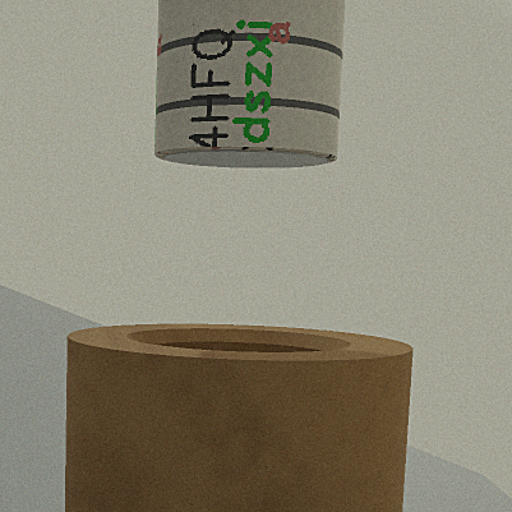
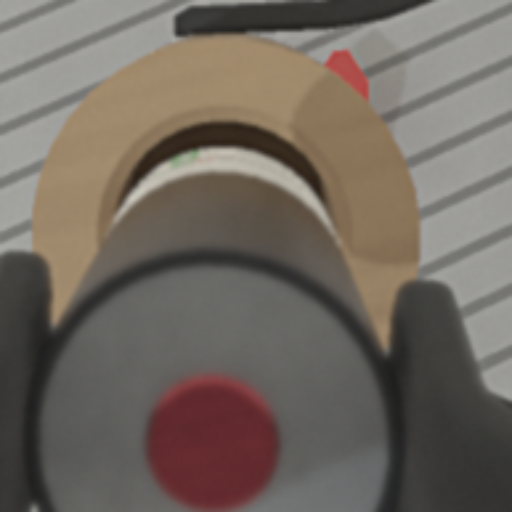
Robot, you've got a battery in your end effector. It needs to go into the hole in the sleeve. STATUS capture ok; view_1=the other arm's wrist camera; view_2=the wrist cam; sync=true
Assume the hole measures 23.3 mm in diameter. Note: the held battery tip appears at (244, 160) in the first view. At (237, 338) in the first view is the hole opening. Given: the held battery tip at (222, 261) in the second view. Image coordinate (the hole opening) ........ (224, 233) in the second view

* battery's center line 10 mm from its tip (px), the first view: (248, 71)
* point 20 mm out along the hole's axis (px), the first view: (244, 166)
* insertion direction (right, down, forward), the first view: [-0.03, 0.99, 0.13]
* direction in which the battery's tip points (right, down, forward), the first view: [-0.03, 0.99, 0.13]
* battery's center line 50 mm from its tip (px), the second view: (216, 368)
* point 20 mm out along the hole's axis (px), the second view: (222, 260)
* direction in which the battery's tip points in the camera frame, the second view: [0.09, 0.03, 1.00]
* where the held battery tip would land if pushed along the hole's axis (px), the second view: (224, 233)
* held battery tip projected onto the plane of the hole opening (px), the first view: (237, 338)
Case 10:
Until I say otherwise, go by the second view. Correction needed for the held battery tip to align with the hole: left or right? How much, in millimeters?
0.0 mm
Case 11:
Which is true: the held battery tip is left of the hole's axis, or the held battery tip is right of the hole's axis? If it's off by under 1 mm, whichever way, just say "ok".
ok
